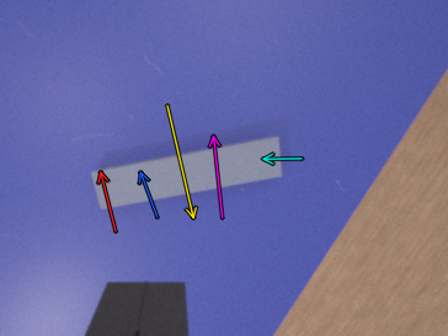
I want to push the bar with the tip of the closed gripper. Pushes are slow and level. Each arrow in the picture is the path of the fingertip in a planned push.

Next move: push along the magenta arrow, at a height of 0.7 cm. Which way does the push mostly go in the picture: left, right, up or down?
up

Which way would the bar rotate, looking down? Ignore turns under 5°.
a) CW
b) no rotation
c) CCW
c
